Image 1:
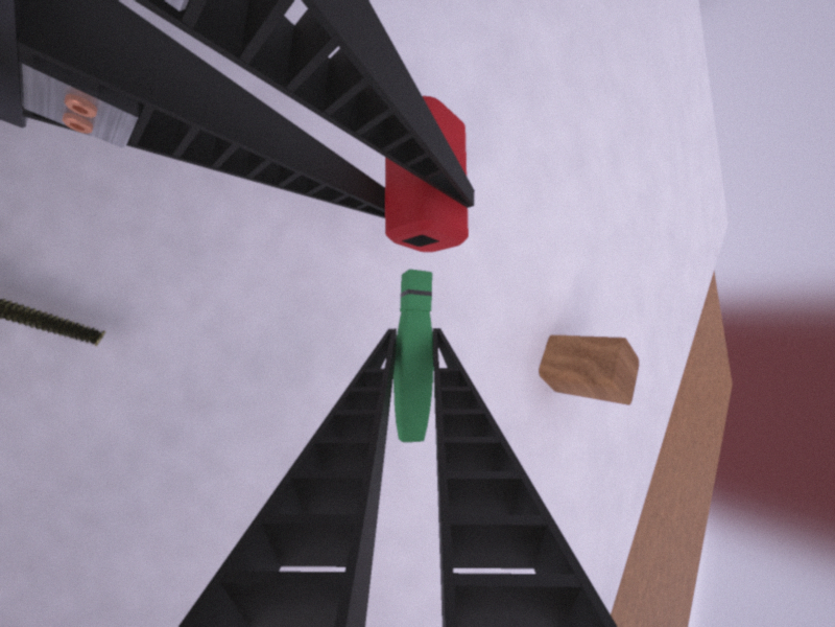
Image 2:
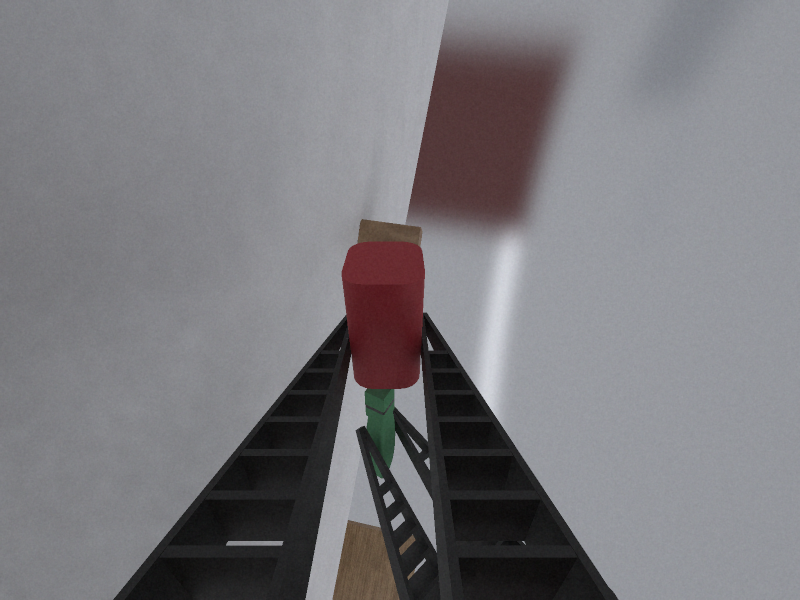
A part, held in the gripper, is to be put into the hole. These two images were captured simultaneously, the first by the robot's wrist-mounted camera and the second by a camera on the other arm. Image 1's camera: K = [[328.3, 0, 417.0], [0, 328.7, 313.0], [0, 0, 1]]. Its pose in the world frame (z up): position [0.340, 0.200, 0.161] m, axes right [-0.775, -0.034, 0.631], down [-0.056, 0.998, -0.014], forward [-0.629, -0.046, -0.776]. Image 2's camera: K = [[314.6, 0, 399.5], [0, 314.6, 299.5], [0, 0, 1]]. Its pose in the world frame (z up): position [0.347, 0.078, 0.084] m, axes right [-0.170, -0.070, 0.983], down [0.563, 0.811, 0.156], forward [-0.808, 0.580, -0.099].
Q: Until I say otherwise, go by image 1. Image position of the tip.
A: (416, 273)

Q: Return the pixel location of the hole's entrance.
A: (420, 241)

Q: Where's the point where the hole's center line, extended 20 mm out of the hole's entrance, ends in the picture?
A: (421, 296)

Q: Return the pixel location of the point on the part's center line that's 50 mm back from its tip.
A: (411, 416)

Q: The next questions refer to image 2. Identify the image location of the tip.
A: (379, 388)

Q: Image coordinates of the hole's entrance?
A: (385, 369)

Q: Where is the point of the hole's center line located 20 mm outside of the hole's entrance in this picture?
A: (386, 403)

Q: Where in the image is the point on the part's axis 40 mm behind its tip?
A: (381, 448)

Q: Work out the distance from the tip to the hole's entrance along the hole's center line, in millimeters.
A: 11 mm

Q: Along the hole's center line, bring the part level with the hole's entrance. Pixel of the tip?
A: (378, 368)

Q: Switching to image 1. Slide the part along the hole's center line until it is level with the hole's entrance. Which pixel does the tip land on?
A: (416, 242)

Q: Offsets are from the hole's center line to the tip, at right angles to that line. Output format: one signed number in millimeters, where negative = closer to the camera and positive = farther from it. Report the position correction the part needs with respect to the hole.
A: -2

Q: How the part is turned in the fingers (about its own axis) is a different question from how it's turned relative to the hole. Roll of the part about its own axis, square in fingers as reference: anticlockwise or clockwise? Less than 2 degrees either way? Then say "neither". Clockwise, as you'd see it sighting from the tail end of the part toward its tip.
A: Clockwise

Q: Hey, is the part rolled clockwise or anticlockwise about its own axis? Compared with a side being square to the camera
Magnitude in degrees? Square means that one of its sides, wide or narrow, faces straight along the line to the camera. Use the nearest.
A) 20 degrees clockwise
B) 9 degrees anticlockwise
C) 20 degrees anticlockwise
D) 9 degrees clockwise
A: A

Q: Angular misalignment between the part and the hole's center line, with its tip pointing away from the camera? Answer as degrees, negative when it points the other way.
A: 1

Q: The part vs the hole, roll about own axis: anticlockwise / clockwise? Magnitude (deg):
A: Anticlockwise, 28 degrees

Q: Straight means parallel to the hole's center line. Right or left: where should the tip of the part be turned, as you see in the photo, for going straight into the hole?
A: left

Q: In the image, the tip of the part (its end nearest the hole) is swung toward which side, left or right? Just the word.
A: right

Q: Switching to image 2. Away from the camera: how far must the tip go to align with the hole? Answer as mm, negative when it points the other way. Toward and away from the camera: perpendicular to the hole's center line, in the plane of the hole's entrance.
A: -1

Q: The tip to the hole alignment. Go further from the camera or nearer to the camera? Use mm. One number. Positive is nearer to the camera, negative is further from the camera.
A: 1
